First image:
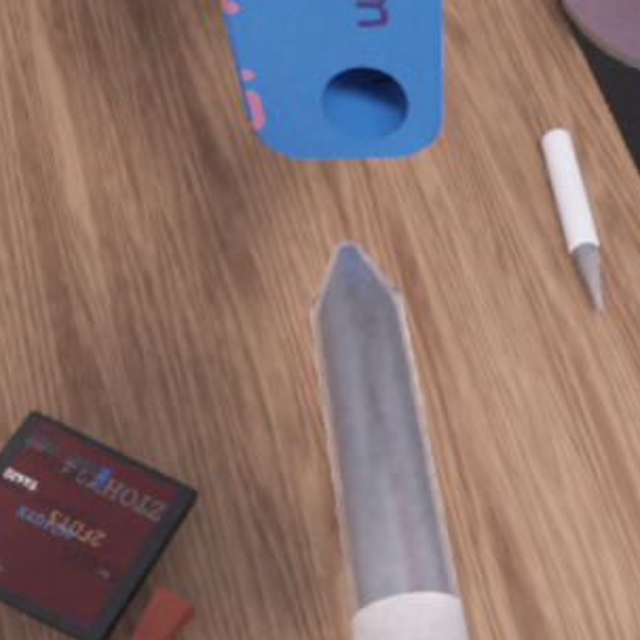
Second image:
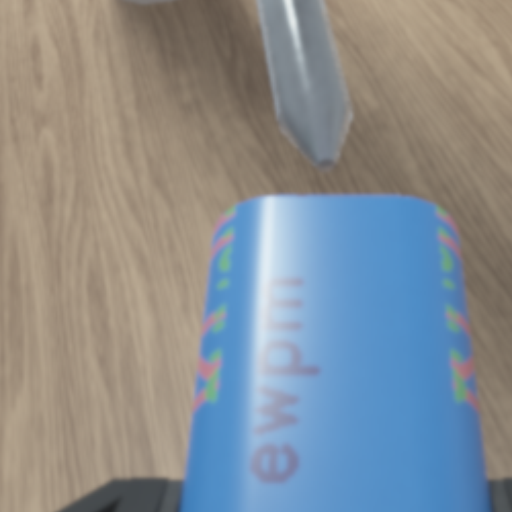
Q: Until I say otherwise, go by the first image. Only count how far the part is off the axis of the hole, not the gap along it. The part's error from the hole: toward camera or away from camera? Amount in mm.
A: Away from camera, 2 mm.
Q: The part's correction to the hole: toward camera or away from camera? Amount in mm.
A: Toward camera, 2 mm.
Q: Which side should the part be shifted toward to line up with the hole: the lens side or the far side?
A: the lens side
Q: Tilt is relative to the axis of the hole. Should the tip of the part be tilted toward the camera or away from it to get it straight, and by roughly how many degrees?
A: Toward the camera, 2°
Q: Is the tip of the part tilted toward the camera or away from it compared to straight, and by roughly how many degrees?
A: Away from the camera, 2°
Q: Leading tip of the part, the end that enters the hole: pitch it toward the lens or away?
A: Toward the lens
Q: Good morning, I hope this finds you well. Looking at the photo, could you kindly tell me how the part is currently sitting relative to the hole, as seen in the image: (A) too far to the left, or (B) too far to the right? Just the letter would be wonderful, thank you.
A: A
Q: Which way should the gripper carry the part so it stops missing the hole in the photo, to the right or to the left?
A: It should carry it to the right.
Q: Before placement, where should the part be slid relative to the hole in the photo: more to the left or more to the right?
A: It should be slid more to the right.
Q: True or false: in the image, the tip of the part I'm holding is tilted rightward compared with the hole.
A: False
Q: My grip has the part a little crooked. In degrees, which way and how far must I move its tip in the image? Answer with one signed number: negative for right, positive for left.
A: -9°
